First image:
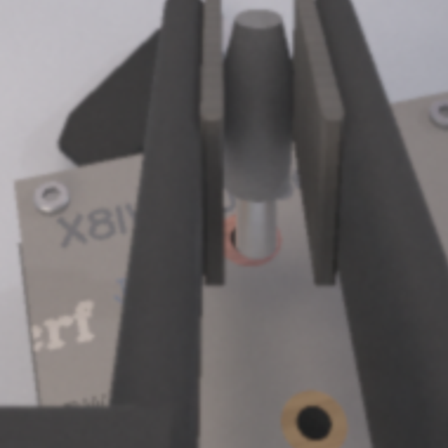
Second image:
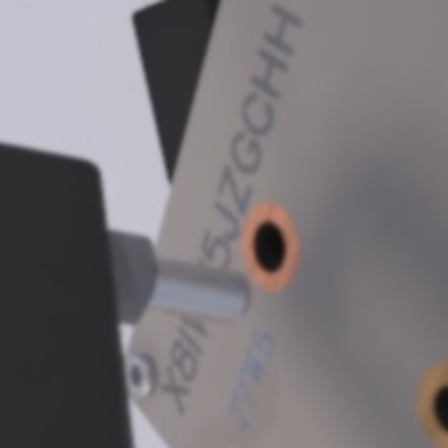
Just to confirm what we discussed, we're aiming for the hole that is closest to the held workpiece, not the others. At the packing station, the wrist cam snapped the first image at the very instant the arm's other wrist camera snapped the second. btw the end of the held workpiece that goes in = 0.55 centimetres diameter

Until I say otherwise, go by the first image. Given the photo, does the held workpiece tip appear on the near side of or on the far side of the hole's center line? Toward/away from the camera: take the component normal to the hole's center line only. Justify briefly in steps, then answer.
The first image: leading end at (256, 250), hole at (249, 238)
The second image: leading end at (242, 299), hole at (269, 247)
Let g be the gap along the axis, d the offset away from the first image's camera, and s the offset to the right in the first image
s ≈ 1.1 mm
In the first image it looks -1.5 mm out along the axis: 0.56 g + 0.83 d - 0.01 s = -1.5
In the second image it looks 5.1 mm across the axis (down is positive): -0.79 d - 0.61 s = 5.1
Solving: g = 8.2 mm, d = -7.3 mm
=> near side

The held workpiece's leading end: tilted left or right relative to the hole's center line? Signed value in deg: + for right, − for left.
2

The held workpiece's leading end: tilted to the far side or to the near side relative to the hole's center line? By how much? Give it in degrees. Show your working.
If it were straight, the held workpiece would be seen about 33° from end-on
It's seen about 52° from end-on
Its rear end leans 52 - 33 = 19° to the far side, so its leading end points to the near side
=> 19° to the near side

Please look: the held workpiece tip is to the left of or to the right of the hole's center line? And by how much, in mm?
1.1 mm right
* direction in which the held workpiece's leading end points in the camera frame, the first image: [0.02, 0.93, 0.38]
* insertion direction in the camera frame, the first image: [0.02, 0.75, 0.66]
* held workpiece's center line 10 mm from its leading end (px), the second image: (148, 282)
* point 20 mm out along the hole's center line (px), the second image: (107, 257)
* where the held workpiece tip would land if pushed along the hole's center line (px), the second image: (305, 293)
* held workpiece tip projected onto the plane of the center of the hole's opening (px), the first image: (254, 282)
